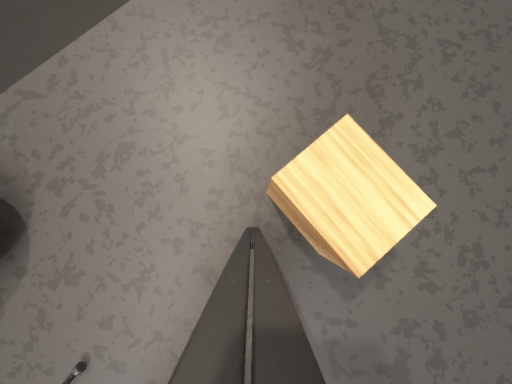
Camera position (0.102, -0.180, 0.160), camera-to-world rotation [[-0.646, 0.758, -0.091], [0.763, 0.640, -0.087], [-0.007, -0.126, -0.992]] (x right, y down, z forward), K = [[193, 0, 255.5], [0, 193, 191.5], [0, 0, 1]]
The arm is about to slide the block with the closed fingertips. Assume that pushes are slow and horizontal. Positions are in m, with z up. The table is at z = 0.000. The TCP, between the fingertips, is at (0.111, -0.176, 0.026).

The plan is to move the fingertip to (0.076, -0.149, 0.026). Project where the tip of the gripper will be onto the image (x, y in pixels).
(316, 216)

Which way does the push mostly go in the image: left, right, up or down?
right

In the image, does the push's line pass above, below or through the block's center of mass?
Below it

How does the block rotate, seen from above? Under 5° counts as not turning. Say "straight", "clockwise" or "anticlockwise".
anticlockwise

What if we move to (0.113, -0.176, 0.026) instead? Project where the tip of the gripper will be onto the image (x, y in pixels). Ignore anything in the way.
(251, 231)

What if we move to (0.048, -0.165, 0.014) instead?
(317, 175)

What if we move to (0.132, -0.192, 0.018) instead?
(217, 237)

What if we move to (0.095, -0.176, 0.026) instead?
(267, 212)
